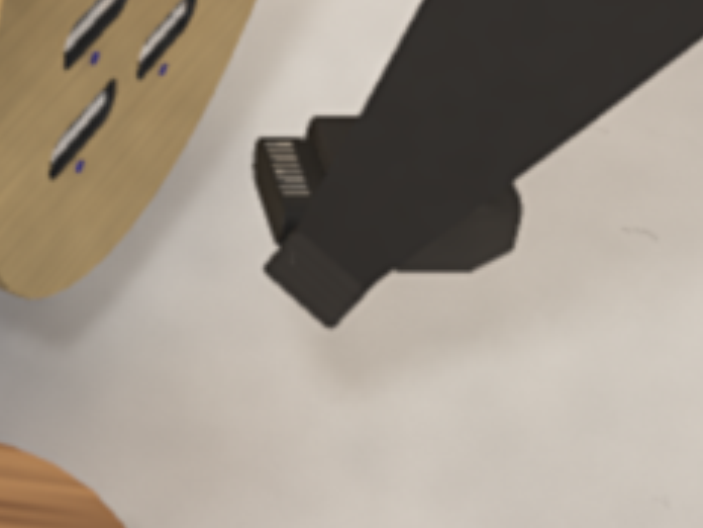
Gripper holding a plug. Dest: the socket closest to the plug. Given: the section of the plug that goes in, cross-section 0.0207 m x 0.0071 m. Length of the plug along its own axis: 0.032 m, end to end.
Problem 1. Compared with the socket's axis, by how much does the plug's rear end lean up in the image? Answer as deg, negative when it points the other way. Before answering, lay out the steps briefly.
Tip at (266,190)
30 mm back along its center line: (487,194)
If it were straight, that would be at (481,270)
The difference has a component of 74.6 px up in the image
At about 7.57 px/mm, that's 74.6 / 7.57 = 9.9 mm
Its rear end leans asin(9.9 / 30) = 19° that way, so its tip points down in the image
Answer: 19
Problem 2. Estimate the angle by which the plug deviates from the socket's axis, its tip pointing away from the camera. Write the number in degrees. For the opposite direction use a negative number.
-26
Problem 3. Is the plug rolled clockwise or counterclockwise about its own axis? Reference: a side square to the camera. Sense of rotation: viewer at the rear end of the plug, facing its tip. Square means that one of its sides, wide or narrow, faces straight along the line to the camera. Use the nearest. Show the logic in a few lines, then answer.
Across its tip, its midline runs from (263,212) to (270,168)
Square to the camera, that would run from (266,216) to (267,164)
So it's rolled about 33° counterclockwise
Answer: counterclockwise
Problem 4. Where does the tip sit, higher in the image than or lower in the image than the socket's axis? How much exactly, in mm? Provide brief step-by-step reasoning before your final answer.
Tip at (266,190), socket at (83,128)
Gap along the axis ≈ 27.4 mm
Pushed straight in, it lands at (84,122)
Its miss has a component of 6.1 px up in the image
Scale that way ≈ 7.17 px/mm
Offset = 6.1 / 7.17 = 0.9 mm
Answer: 0.9 mm higher
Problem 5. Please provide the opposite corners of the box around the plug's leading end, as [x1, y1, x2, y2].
[251, 136, 282, 245]
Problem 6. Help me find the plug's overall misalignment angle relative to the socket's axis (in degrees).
32
